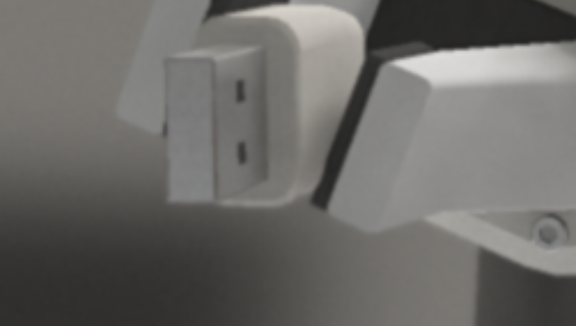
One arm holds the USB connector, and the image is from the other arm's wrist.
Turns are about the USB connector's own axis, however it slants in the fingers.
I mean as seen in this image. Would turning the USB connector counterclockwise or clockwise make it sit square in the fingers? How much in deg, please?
22 degrees clockwise

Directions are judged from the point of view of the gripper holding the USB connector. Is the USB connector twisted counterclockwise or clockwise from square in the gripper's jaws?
clockwise
